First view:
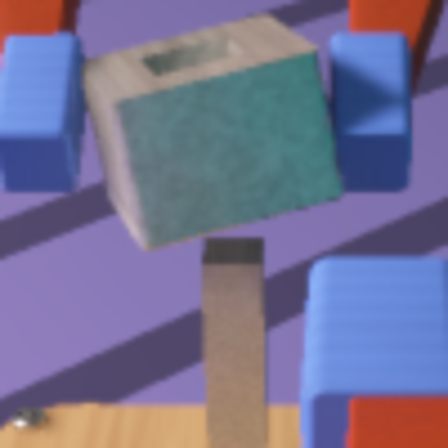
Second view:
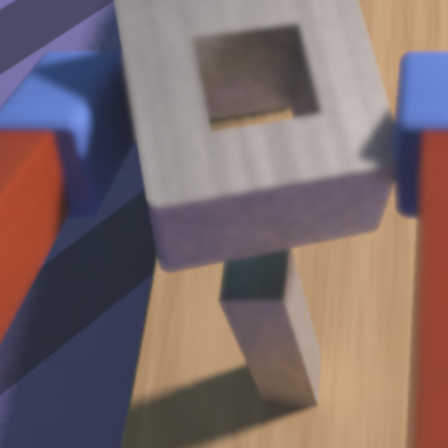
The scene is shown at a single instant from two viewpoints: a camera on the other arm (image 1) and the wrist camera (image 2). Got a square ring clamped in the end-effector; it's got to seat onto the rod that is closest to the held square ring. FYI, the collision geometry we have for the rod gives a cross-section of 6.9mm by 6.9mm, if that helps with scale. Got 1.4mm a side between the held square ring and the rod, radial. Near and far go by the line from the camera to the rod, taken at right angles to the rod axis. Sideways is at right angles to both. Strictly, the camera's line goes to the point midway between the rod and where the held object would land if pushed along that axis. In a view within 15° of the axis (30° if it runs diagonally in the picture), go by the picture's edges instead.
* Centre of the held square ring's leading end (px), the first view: (222, 197)
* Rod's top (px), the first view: (233, 251)
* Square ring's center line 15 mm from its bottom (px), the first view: (194, 63)
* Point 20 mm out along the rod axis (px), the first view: (229, 86)
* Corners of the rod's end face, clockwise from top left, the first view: (204, 238), (264, 238), (262, 264), (201, 264)
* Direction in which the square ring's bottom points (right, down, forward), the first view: [0.17, 0.90, 0.41]
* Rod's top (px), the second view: (255, 271)
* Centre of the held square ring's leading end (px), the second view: (253, 154)
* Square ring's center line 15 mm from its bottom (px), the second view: (256, 80)
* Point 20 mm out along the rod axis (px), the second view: (220, 173)
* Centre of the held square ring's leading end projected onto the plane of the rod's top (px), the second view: (268, 204)
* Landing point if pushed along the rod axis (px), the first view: (224, 283)
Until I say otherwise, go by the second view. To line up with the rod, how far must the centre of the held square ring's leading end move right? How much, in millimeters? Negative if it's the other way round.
-4
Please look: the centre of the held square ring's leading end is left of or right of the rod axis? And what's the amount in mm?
Right, 4 mm
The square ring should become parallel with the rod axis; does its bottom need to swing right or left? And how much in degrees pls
Right, 7.8 degrees
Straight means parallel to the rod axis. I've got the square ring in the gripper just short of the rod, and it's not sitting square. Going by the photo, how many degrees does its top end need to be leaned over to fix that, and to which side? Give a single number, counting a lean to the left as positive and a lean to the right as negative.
7.8°
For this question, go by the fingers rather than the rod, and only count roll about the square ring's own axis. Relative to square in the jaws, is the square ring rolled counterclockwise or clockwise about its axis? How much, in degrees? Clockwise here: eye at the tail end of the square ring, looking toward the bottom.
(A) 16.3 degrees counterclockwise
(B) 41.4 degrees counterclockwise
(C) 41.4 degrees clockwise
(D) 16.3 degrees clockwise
A
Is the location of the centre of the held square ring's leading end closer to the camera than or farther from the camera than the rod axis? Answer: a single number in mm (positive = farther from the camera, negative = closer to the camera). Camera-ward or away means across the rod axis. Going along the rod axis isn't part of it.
7
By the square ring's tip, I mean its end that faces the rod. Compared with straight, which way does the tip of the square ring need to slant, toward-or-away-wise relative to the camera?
Toward the camera
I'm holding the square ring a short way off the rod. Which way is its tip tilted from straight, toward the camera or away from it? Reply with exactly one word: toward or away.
away
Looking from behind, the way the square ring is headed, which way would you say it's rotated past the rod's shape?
Counterclockwise.
